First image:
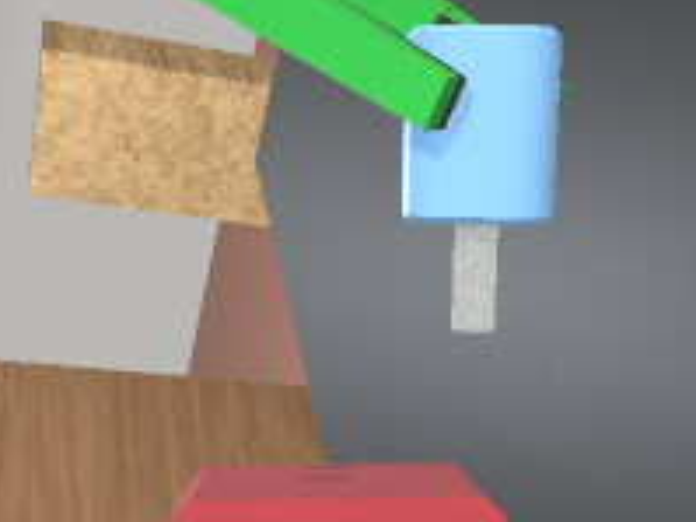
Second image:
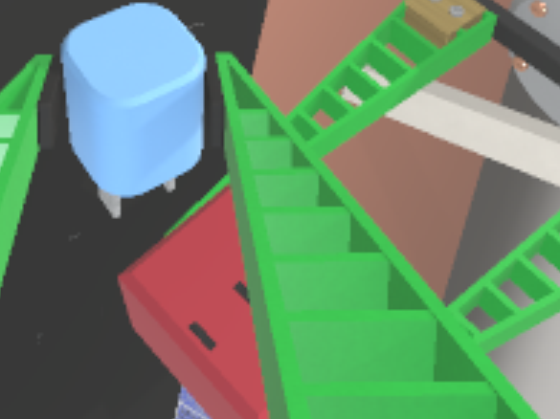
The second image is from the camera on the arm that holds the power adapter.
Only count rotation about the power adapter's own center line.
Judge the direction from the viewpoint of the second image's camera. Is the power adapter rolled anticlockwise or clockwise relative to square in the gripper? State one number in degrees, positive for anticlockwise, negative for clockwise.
30
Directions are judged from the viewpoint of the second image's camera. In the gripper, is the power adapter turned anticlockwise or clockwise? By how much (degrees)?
Anticlockwise, 30°
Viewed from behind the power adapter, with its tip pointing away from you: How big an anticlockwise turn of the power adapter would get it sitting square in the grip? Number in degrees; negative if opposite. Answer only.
-30
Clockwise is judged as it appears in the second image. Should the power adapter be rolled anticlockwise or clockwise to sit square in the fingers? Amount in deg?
Clockwise, 30°
